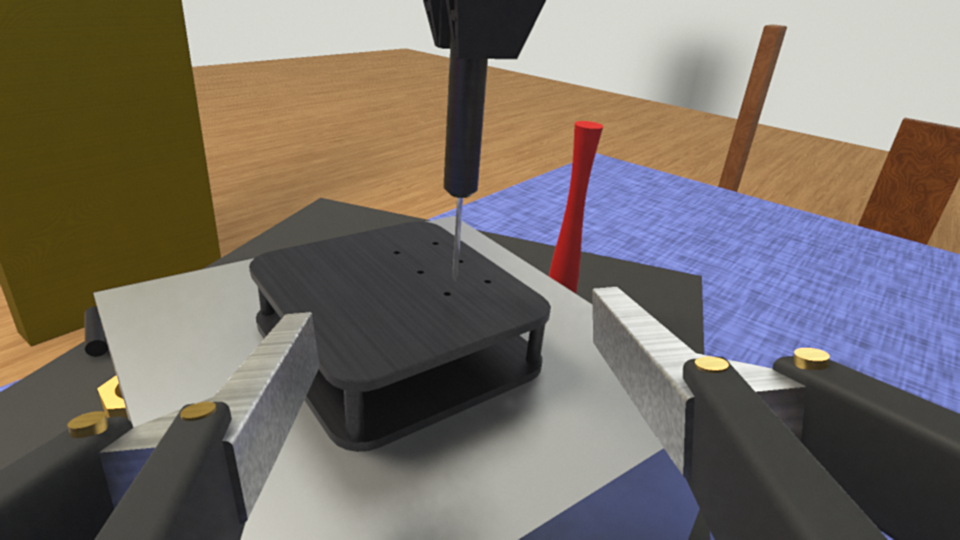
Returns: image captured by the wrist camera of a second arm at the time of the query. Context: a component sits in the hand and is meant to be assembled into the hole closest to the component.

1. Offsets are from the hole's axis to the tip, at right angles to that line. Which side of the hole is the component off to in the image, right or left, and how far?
Right, 2.2 mm

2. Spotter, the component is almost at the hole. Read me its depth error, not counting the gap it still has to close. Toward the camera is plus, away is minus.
-1.0 mm
